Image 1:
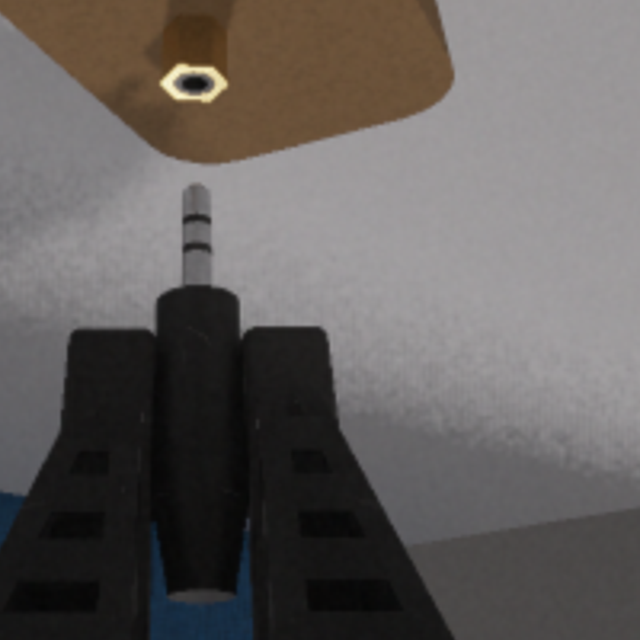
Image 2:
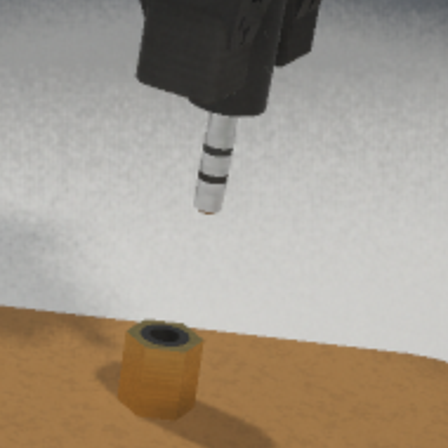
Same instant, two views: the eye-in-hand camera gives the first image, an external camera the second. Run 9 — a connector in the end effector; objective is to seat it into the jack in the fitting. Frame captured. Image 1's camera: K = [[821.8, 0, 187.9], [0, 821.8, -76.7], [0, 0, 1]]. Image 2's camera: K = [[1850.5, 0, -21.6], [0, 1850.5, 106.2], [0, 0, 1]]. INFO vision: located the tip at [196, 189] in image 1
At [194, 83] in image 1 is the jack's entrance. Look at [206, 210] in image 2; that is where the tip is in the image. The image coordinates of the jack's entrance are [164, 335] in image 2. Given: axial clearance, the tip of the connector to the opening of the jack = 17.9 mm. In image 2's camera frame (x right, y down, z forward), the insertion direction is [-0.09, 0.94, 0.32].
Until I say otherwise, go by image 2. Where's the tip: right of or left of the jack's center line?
right
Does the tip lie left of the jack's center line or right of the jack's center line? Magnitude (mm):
3 mm right
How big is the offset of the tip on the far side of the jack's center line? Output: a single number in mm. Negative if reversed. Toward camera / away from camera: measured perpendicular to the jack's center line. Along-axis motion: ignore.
-2
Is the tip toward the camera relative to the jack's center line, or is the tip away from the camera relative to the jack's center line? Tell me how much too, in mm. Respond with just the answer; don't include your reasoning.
2 mm toward
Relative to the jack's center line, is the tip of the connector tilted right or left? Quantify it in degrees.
1.8 degrees left
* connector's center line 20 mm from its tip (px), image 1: [198, 360]
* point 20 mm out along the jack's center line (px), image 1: [192, 217]
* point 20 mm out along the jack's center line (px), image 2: [185, 185]
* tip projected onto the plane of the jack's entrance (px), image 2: [187, 345]
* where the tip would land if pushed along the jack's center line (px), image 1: [197, 69]
